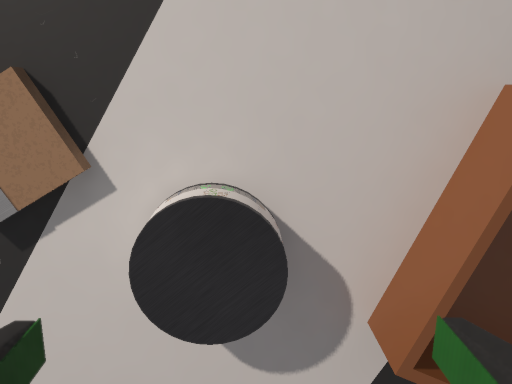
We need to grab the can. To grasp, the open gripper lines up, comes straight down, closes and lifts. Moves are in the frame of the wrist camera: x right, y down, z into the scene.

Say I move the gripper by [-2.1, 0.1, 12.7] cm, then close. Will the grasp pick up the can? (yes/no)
yes
